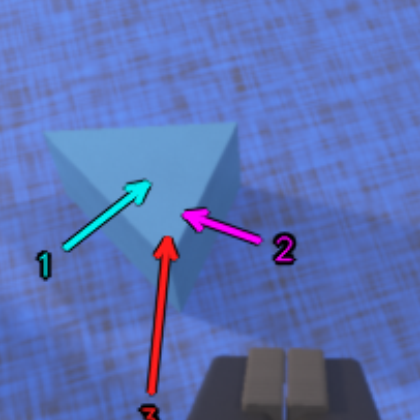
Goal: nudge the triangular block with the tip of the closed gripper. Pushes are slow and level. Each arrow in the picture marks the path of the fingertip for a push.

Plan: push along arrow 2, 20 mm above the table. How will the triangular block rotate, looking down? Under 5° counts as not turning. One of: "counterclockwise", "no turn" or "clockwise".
no turn

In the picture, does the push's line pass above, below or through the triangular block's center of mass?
Through it

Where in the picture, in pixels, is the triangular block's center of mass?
(156, 200)

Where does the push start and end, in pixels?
From (258, 240) to (187, 214)
